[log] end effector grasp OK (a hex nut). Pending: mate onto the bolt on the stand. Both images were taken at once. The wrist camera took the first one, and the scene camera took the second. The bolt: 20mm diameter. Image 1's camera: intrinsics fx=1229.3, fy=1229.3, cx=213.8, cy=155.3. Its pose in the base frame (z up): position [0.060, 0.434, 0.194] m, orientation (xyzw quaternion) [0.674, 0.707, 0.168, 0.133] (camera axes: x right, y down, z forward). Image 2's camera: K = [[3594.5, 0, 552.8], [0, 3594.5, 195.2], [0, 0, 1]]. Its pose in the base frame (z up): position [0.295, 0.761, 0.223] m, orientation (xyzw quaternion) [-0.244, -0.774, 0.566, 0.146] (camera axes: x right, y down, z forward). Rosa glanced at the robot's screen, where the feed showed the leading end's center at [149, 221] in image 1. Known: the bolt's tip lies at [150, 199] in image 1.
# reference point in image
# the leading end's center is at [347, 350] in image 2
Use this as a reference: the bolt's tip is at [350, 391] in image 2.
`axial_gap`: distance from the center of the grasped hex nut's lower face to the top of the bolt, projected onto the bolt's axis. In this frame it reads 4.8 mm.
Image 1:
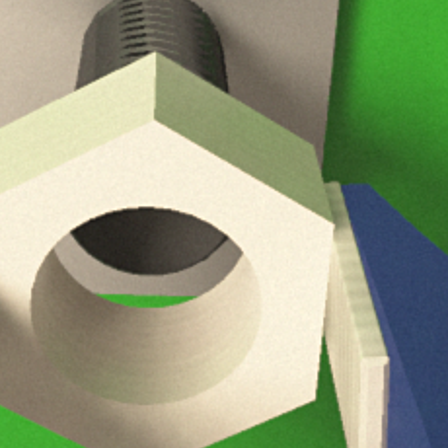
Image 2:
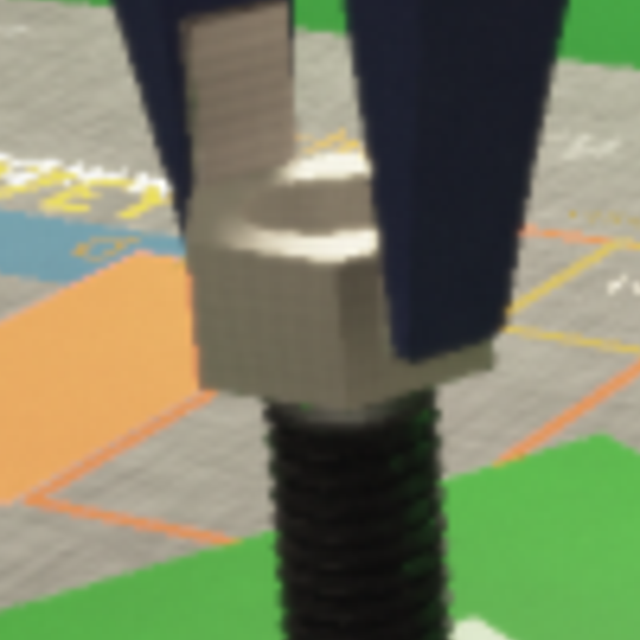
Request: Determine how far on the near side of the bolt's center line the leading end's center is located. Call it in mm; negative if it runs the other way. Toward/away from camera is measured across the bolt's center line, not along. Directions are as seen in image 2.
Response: 0.0
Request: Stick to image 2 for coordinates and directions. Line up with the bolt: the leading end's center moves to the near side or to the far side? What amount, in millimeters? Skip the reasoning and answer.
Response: 0.0 mm
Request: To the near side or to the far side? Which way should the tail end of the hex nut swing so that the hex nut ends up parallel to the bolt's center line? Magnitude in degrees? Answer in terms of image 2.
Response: 0 deg
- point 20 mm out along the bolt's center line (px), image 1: [148, 298]
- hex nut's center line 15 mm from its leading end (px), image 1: [147, 298]
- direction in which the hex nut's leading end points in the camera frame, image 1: [-0.03, -0.42, 0.91]
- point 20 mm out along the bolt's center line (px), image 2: [337, 220]
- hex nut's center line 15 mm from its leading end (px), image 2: [337, 221]
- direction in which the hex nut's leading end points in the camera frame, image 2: [0.06, 0.95, 0.31]
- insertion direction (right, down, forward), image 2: [0.05, 0.95, 0.32]
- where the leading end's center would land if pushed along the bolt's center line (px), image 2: [350, 391]
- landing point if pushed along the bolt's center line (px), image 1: [150, 199]
